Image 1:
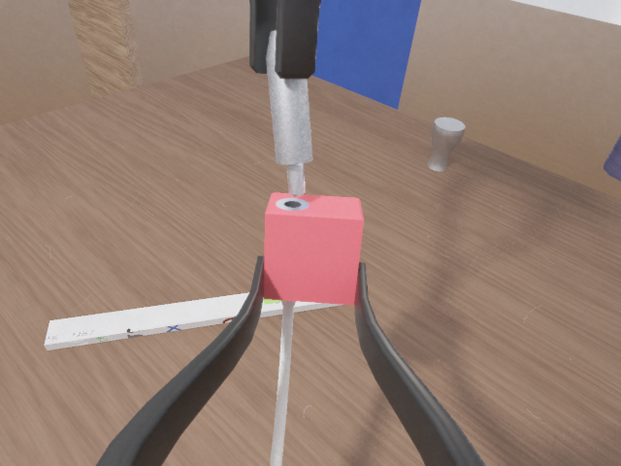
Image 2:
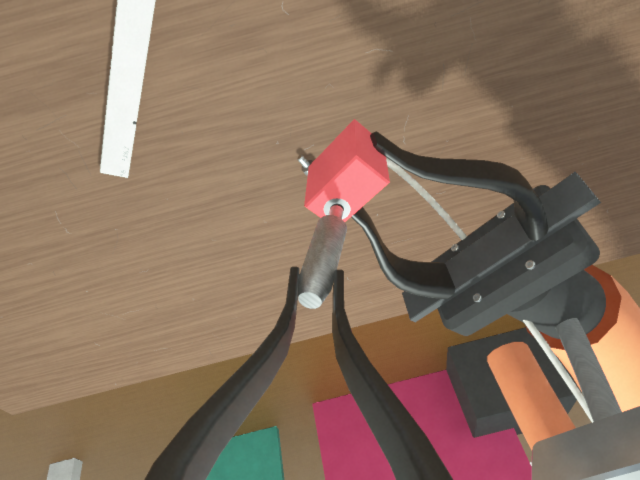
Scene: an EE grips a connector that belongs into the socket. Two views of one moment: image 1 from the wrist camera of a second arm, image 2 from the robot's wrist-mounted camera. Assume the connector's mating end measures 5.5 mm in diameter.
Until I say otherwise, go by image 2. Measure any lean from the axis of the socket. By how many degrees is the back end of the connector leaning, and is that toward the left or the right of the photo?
10°, toward the left.

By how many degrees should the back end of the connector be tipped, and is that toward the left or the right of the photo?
10°, toward the right.

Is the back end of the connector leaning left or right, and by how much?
Left, 10°

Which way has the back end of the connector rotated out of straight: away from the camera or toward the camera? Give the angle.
Away from the camera, 2°

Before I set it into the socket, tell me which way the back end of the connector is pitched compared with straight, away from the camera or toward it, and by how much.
Away from the camera by 2°

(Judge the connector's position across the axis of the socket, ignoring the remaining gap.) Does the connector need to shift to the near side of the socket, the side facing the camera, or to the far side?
far

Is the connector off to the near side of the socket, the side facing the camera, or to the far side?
near

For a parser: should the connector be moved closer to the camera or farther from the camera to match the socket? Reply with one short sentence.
It should be moved farther from the camera.
